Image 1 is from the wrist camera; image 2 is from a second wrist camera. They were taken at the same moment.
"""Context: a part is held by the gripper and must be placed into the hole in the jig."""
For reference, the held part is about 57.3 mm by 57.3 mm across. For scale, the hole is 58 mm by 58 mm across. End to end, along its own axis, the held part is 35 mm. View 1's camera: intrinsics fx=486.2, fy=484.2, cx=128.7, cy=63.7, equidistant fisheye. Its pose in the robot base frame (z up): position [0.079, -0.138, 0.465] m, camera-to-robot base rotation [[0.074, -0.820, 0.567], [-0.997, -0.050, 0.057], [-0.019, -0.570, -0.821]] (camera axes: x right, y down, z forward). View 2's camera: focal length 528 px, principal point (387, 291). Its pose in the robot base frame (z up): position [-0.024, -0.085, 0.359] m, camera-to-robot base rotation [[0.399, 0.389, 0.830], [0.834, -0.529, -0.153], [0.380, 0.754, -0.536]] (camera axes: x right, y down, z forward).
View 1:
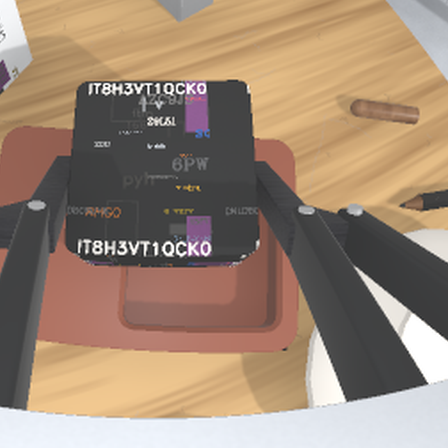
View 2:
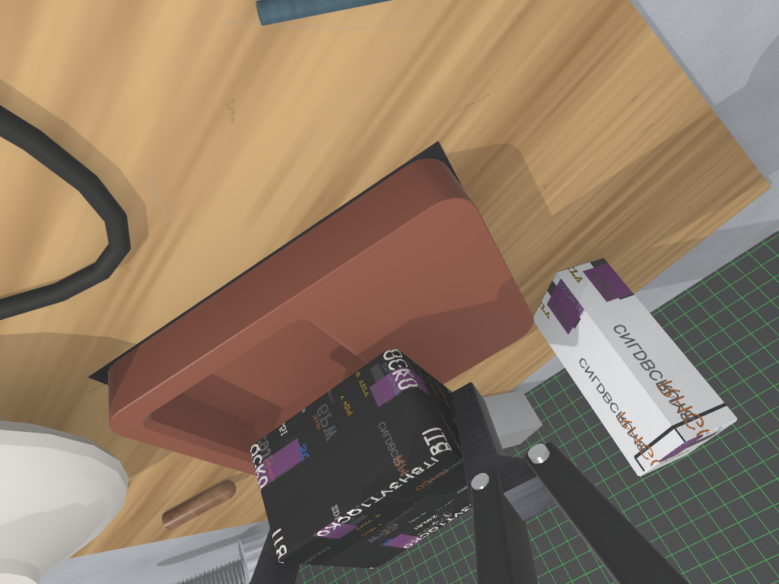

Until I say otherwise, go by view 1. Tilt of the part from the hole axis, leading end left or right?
Right
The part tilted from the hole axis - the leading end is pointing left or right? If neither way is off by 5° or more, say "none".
none
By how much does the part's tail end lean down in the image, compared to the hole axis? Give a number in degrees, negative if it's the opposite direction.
0
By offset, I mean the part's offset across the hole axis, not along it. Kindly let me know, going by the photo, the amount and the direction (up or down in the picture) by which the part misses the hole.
Up, 23 mm
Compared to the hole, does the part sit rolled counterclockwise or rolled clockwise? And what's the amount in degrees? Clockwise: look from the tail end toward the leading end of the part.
2° counterclockwise
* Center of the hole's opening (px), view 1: (204, 253)
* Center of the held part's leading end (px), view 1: (163, 191)
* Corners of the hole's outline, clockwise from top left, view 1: (133, 177), (276, 183), (277, 327), (122, 323)
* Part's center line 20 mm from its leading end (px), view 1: (163, 176)
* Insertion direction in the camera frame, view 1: [0.03, 0.49, 0.87]
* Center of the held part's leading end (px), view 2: (364, 422)
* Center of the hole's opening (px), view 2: (281, 402)
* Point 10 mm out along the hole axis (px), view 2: (287, 429)
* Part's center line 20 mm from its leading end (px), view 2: (386, 474)
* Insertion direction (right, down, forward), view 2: [-0.34, -0.72, 0.61]
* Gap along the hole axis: 10 mm
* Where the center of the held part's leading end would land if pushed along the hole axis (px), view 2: (354, 396)
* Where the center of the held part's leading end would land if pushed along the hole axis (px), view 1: (162, 197)
